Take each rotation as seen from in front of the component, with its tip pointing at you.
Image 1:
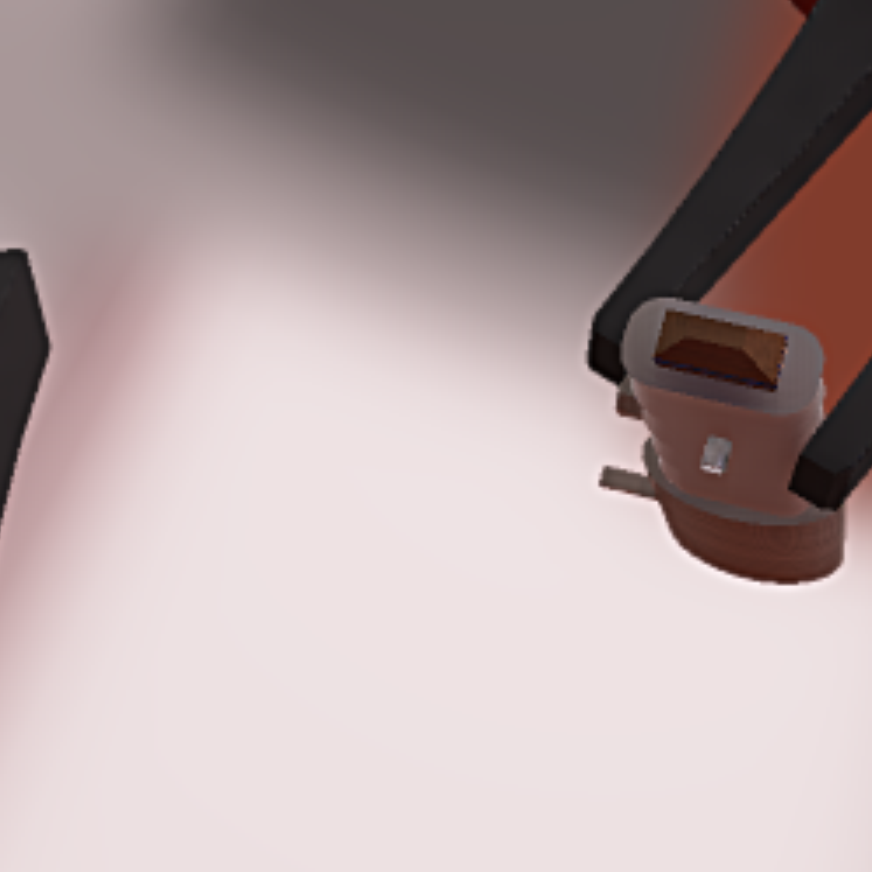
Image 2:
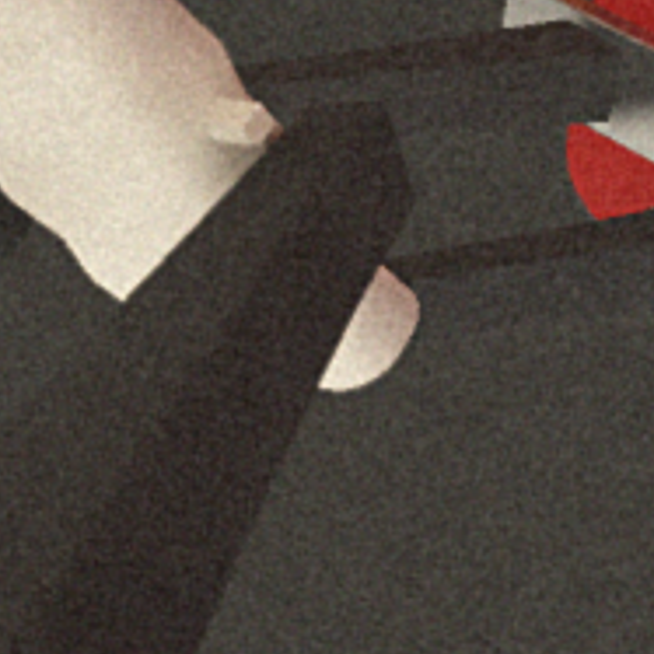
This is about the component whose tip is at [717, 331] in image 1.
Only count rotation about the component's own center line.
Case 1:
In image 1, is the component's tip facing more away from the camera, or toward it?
Toward
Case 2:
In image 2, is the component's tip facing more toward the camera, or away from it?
Away
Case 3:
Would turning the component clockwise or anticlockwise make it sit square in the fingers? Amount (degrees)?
Clockwise, 18 degrees
